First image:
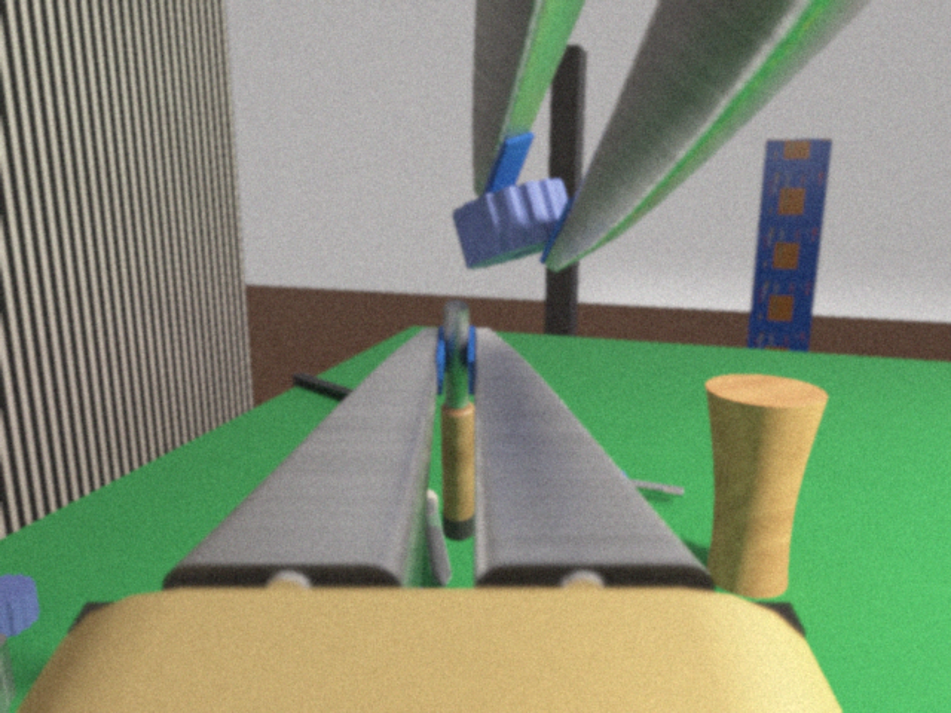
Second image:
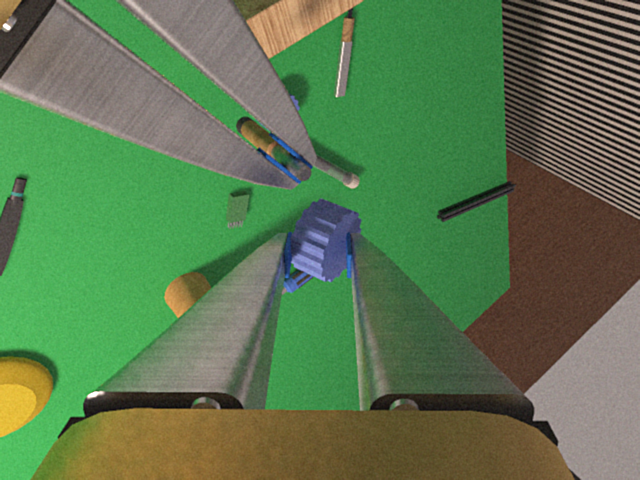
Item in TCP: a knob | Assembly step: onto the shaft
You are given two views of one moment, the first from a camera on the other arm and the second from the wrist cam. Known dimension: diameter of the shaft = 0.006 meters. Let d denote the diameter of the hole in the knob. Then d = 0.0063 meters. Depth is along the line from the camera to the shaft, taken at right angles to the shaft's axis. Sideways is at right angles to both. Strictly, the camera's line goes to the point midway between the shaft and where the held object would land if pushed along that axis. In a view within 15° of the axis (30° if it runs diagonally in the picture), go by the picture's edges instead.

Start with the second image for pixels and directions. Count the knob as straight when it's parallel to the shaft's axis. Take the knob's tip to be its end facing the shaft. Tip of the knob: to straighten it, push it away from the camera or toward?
Away
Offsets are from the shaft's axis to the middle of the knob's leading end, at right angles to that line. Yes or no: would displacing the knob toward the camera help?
Yes
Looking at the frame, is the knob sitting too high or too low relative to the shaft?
Too low
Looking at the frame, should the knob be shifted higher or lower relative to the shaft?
Higher
